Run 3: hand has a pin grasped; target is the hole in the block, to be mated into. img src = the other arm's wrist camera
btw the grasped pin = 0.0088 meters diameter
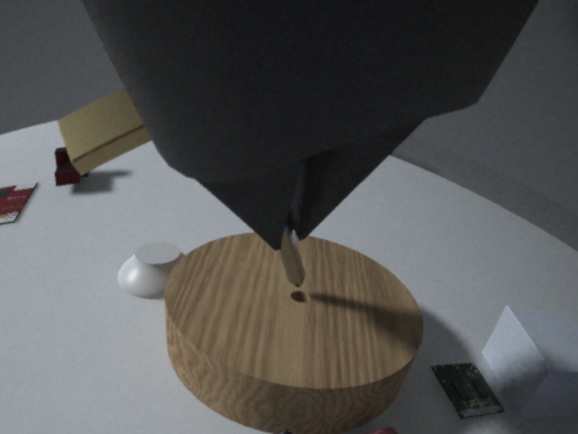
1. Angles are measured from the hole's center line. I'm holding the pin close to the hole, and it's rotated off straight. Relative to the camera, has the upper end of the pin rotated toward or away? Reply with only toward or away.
toward
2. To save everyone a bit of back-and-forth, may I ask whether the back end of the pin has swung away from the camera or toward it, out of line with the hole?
Toward
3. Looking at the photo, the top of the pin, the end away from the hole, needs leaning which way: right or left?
right
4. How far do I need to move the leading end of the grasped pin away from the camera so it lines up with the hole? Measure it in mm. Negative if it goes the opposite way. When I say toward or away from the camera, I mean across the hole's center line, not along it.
-2.4
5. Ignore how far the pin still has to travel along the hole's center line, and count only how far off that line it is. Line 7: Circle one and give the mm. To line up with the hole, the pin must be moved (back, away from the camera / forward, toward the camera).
Forward, toward the camera, 2.4 mm
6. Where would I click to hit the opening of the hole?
[300, 296]
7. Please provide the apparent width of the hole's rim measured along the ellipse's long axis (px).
20 px
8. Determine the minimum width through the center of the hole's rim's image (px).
11 px
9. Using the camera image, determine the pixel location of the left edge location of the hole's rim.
[290, 294]
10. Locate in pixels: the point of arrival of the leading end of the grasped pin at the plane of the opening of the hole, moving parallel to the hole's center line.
[297, 293]
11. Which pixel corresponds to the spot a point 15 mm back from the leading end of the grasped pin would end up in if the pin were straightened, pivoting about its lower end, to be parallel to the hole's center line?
[303, 257]
